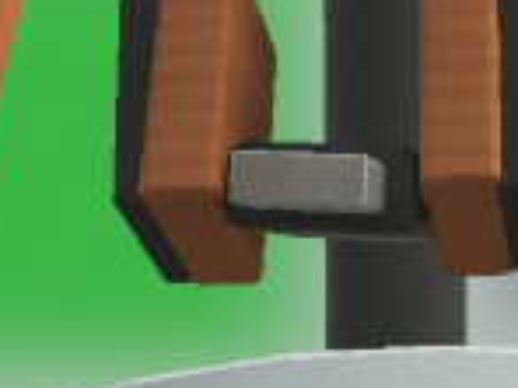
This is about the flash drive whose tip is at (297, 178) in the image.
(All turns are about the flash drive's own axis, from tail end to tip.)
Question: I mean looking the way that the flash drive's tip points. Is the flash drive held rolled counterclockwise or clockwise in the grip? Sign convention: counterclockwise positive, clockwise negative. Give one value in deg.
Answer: 5
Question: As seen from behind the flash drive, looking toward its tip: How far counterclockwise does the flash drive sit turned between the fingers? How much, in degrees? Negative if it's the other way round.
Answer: 5
